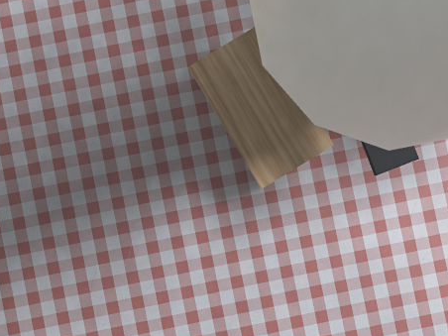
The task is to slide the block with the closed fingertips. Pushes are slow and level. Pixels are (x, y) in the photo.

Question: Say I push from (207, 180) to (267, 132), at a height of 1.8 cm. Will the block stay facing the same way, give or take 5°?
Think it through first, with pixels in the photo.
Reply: In the photo, it goes mostly right.
The center of mass is at (261, 108).
The push's line passes below the center of mass.
Pushing right, below the center of mass, turns it counterclockwise.
Answer: No
